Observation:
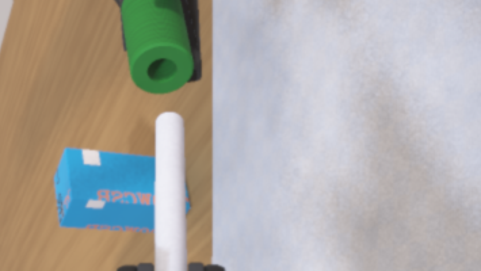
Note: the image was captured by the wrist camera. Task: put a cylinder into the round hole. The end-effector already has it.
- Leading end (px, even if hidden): [169, 121]
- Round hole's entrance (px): [162, 70]
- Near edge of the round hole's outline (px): [160, 58]
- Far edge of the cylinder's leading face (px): [171, 130]
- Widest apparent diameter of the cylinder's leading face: 23 px
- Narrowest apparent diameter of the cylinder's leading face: 18 px
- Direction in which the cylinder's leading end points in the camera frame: [-0.02, -0.84, 0.55]
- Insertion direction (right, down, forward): [-0.14, -0.85, 0.51]
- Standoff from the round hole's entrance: 11.7 mm
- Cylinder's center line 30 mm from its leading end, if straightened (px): [193, 254]
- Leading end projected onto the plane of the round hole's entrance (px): [162, 77]
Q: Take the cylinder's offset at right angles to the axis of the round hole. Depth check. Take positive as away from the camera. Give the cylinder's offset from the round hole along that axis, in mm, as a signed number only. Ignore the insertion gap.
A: +1.5
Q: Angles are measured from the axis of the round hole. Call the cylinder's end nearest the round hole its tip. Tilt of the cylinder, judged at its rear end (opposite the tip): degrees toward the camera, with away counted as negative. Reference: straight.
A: 3.1°
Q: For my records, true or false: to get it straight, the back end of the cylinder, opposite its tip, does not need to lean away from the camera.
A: False
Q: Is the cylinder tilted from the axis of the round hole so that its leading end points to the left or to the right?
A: Right
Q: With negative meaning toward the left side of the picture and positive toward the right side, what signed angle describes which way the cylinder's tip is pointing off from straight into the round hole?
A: +6.6°
